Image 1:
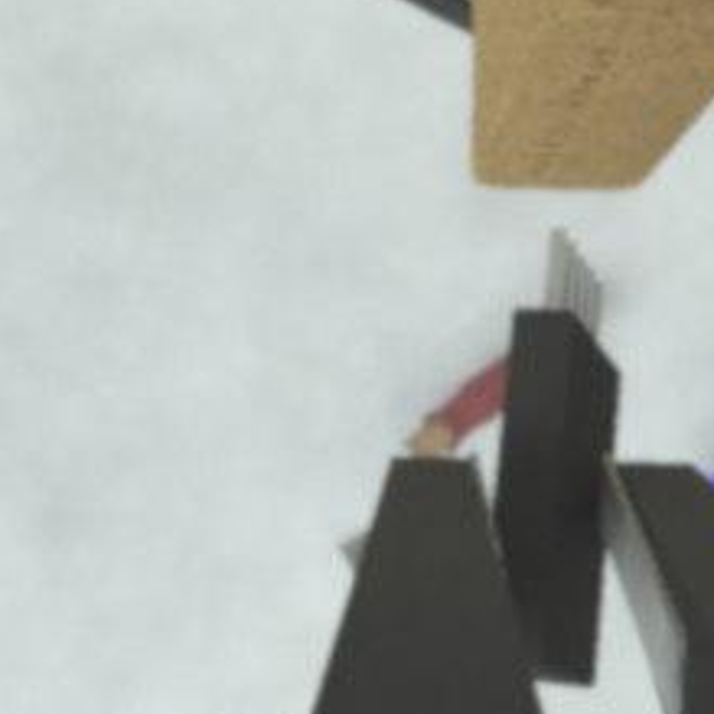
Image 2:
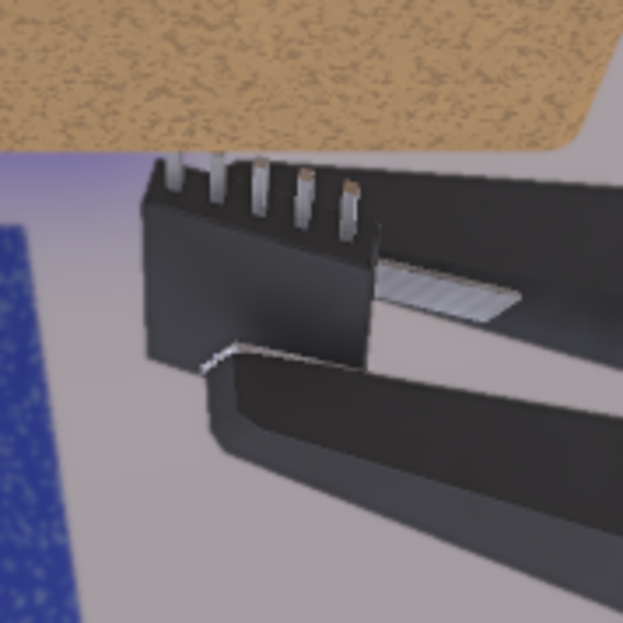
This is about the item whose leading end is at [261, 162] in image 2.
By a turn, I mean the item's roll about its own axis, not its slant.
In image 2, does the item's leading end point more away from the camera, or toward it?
Toward
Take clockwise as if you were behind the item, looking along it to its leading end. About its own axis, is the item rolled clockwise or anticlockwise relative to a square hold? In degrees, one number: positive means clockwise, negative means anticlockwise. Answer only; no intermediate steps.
-20
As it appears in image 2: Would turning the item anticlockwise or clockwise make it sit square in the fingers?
Anticlockwise
